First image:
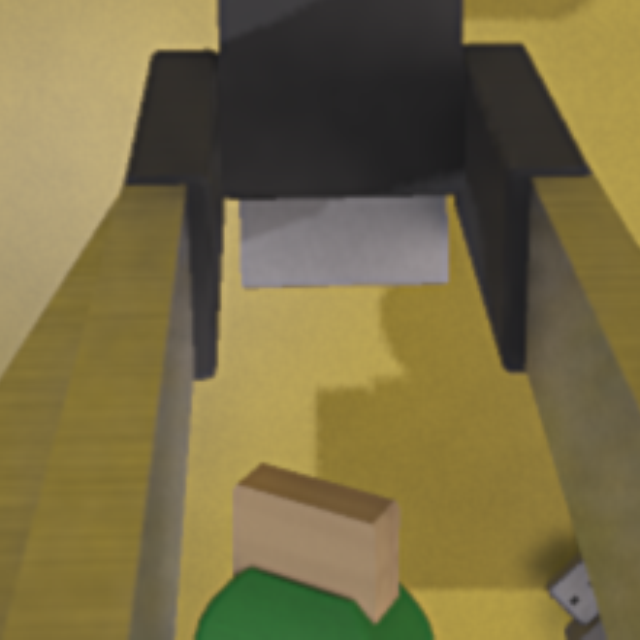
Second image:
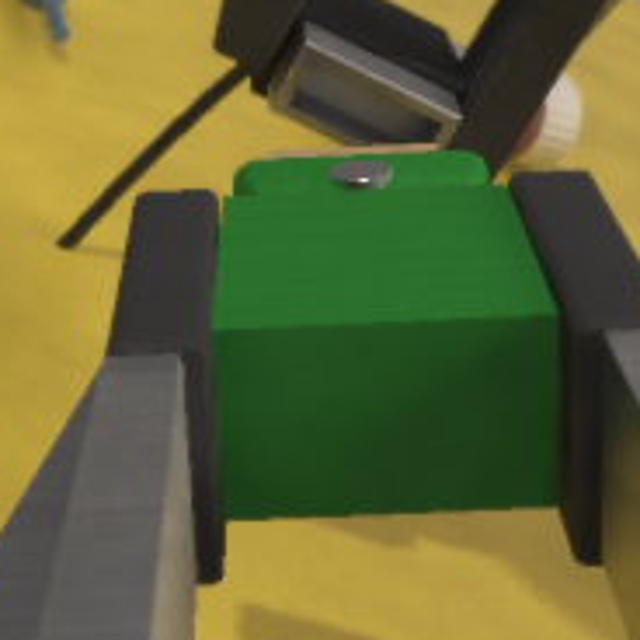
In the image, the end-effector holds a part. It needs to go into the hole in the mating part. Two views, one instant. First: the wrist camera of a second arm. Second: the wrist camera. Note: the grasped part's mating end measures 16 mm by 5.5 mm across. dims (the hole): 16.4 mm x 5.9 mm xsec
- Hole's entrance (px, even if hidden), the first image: x=341, y=270
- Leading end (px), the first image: x=314, y=492
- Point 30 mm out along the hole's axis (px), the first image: x=346, y=556
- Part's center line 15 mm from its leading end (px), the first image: x=314, y=632
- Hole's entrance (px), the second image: x=365, y=115
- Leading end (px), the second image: x=353, y=172
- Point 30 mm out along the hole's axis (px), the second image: x=386, y=213
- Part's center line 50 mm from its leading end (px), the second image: x=386, y=407
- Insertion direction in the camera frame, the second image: [-0.01, -0.27, 0.96]
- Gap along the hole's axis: 23.0 mm
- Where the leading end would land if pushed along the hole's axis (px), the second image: x=341, y=102
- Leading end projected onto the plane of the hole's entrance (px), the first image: x=310, y=271

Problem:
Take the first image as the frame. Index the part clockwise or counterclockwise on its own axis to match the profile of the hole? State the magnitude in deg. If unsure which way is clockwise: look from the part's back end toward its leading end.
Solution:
Clockwise, 29.9°

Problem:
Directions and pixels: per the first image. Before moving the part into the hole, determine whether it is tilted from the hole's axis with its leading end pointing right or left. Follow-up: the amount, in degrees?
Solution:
Right, 1.2°

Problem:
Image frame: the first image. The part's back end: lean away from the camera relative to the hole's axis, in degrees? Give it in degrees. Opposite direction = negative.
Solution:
-0.7

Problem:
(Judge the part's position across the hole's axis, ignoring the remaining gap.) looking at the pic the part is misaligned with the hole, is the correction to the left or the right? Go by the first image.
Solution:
to the right

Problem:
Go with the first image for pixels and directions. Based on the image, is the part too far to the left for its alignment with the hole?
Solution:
Yes

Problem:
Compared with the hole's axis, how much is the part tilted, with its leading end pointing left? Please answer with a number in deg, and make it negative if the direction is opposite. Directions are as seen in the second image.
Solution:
-0.6

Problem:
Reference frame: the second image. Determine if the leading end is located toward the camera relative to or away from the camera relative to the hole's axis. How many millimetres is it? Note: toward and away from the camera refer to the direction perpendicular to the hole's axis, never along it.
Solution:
Toward, 2.0 mm
